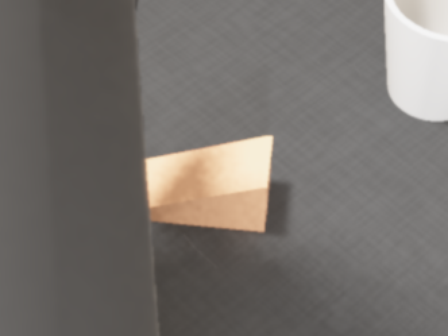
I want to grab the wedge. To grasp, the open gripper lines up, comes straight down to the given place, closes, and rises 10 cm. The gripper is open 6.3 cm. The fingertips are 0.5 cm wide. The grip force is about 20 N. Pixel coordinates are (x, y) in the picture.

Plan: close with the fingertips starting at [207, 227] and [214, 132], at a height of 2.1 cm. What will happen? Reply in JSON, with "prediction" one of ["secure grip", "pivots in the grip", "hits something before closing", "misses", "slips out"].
{"prediction": "secure grip"}
